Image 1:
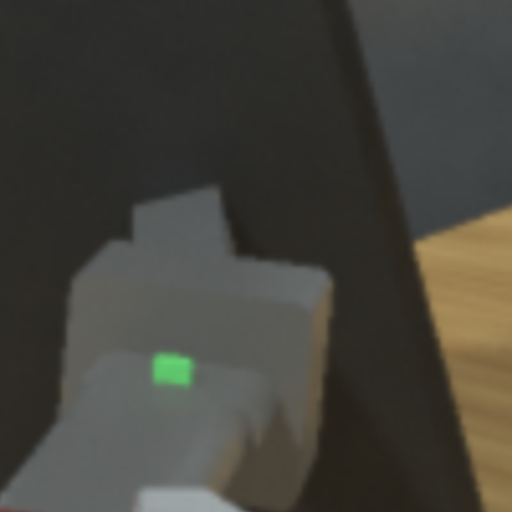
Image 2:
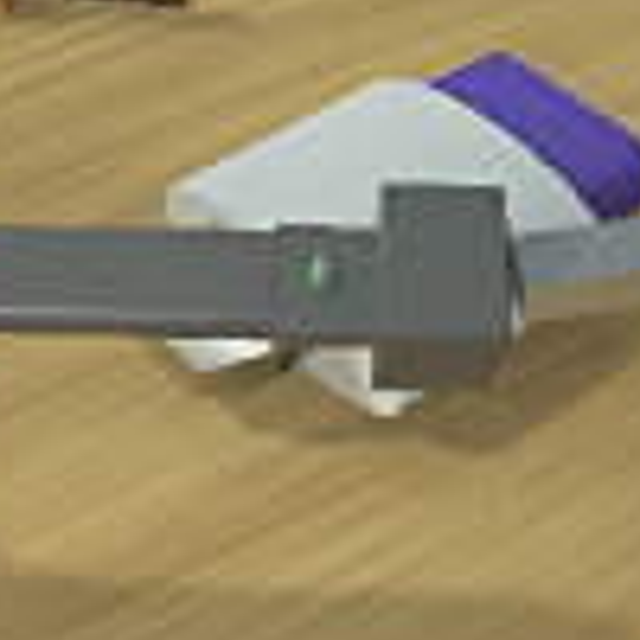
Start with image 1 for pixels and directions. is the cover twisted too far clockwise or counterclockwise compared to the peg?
clockwise

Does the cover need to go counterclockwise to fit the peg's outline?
Yes

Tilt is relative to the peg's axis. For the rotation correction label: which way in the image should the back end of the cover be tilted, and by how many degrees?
Right, 10°

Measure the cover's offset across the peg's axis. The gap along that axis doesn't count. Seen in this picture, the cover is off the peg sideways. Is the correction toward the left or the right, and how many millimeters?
Toward the left, 1 mm

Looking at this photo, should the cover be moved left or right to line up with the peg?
It should be moved left.

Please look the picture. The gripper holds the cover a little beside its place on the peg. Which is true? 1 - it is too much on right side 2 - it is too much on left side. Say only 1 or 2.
1
